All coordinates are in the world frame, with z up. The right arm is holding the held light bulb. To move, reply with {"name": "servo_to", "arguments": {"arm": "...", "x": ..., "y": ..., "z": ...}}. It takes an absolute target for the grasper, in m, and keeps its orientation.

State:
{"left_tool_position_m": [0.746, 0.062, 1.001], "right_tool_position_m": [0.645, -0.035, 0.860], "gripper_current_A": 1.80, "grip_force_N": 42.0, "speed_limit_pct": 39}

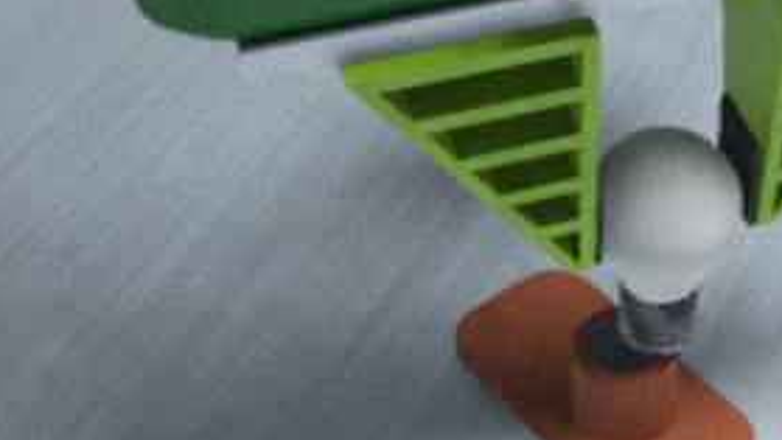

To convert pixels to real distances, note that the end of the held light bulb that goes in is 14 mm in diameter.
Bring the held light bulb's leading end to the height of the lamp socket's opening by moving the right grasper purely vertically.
{"name": "servo_to", "arguments": {"arm": "right", "x": 0.645, "y": -0.035, "z": 0.855}}
